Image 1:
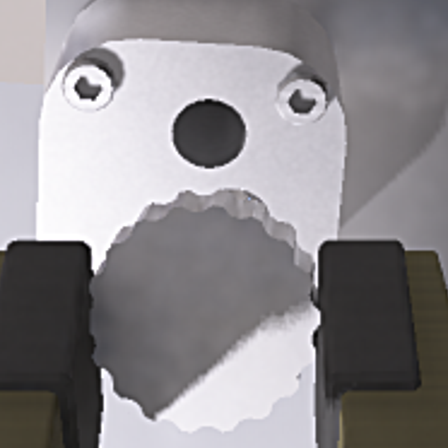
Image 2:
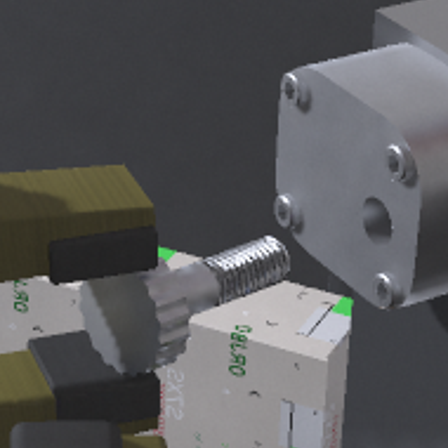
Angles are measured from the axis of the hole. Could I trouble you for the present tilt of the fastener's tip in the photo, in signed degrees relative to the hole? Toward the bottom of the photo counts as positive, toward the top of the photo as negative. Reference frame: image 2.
-3°

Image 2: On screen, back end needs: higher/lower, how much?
Higher, 3°

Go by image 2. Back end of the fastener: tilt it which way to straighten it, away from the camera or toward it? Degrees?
Away from the camera, 13°

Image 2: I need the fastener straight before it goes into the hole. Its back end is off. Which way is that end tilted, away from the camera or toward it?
Toward the camera.

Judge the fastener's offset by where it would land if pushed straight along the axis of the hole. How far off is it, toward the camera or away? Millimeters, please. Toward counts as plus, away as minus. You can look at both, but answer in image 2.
-4 mm

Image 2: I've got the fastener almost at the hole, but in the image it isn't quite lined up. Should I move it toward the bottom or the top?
top
